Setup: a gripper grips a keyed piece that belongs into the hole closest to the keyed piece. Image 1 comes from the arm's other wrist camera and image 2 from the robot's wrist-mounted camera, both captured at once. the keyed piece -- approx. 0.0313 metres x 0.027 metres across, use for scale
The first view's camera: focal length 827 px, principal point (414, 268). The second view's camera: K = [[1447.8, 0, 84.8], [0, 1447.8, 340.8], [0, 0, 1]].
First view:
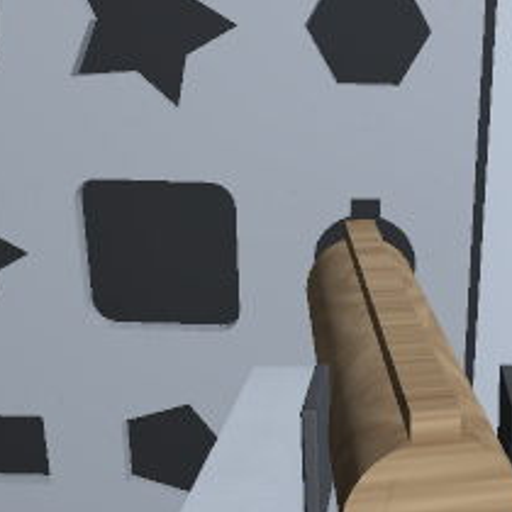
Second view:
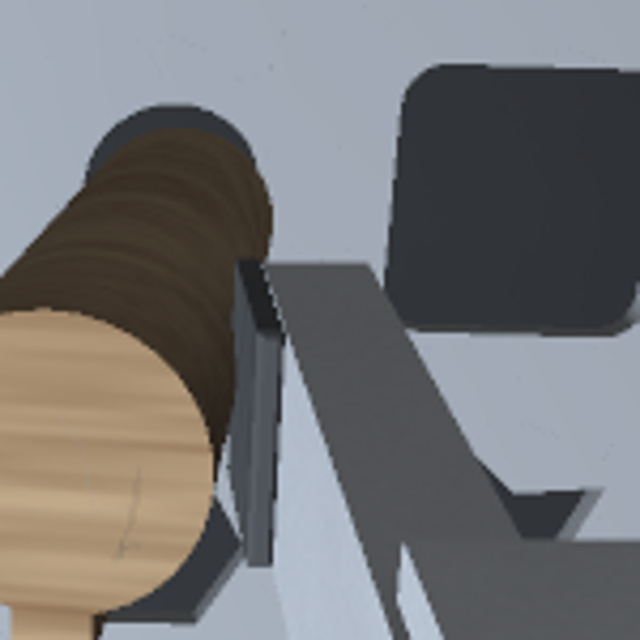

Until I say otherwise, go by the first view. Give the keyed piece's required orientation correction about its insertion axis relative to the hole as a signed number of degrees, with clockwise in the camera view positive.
2°

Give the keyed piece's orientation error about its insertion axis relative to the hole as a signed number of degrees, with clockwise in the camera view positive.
-2°

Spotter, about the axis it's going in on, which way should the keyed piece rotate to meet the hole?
Clockwise

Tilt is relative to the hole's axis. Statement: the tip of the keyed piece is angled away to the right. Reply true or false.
false

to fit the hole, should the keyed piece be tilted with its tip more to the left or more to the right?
right

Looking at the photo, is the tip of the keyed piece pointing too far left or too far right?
It's pointing too far left.
